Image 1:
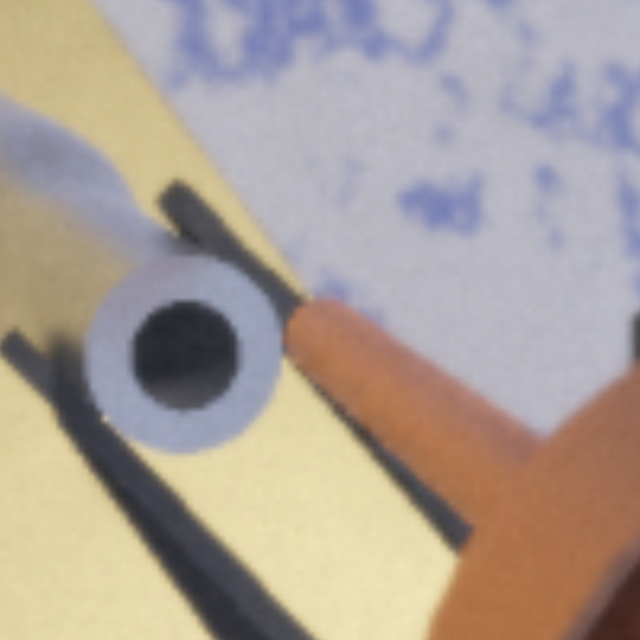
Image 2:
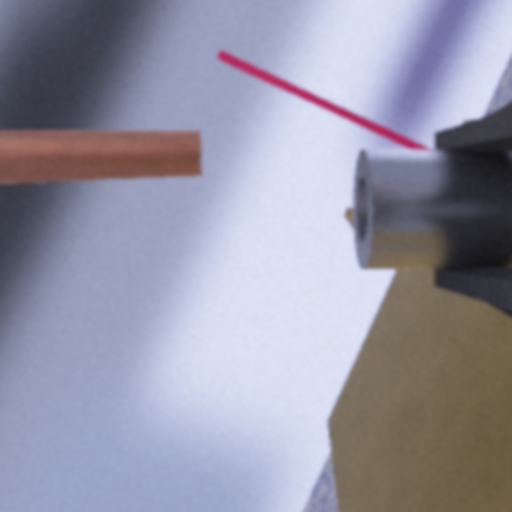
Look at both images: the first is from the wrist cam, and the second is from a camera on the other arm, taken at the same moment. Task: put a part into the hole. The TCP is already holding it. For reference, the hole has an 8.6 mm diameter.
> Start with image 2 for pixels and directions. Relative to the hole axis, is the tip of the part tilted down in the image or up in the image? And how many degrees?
2 degrees up
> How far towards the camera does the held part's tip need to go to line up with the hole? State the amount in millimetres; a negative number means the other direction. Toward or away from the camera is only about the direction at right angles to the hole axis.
+1
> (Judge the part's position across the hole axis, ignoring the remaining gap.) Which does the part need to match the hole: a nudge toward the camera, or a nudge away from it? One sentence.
It needs a nudge toward the camera.
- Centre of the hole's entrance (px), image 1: (186,356)
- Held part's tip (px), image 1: (324,336)
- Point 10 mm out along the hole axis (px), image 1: (222,384)
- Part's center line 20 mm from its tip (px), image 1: (422,414)
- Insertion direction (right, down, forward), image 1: [-0.43, -0.33, 0.84]
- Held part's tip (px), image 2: (201,153)
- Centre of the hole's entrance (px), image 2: (362,209)
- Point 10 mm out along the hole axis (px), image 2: (282,209)
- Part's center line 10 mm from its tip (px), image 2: (114,154)
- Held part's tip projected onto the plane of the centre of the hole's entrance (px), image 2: (360,155)
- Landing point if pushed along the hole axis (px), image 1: (242,286)
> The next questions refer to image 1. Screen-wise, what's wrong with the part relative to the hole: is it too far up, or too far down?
It's too far up on the screen.
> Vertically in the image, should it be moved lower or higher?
Lower
